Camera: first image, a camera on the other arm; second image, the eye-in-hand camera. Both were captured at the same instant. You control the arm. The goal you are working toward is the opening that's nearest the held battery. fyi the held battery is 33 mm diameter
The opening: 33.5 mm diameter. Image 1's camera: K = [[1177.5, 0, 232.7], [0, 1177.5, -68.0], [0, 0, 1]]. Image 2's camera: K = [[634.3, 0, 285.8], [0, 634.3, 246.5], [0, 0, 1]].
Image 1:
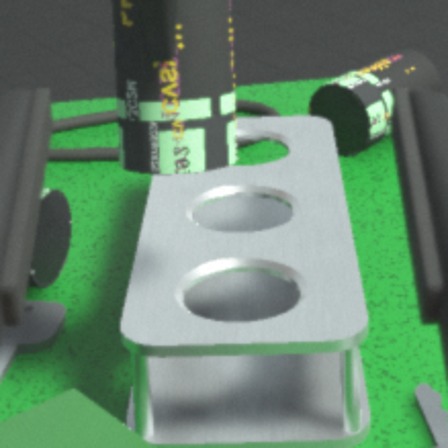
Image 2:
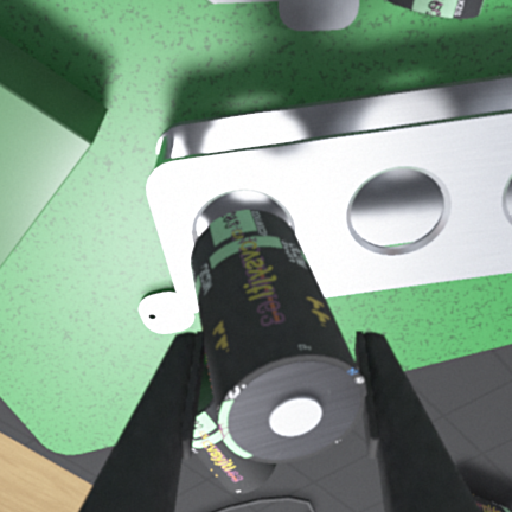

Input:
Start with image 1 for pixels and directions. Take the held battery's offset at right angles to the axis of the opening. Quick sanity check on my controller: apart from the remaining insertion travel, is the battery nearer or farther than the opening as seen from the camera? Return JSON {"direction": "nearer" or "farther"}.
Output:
{"direction": "farther"}
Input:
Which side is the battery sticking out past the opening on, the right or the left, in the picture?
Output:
left
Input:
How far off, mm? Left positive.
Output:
15.8 mm
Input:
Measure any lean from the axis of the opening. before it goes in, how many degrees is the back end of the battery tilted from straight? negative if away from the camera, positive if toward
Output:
-11°
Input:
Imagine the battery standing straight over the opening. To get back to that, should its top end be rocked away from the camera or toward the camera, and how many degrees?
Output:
Toward the camera, 11 degrees.
